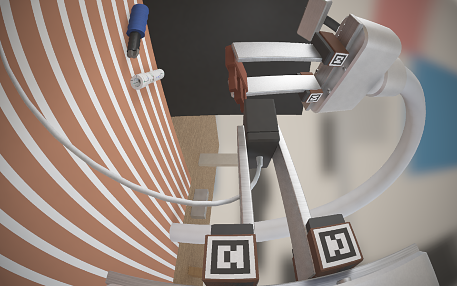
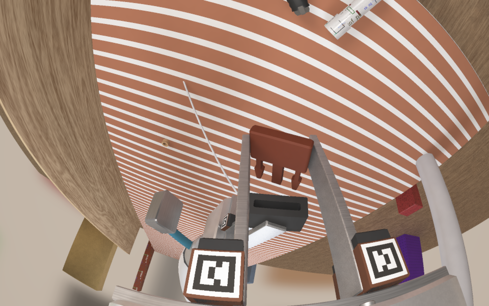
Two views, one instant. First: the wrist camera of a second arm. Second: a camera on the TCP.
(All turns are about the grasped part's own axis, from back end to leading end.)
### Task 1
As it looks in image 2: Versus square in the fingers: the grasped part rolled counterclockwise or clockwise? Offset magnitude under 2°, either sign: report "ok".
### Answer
clockwise

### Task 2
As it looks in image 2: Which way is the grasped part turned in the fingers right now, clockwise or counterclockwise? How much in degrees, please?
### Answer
clockwise, 24°
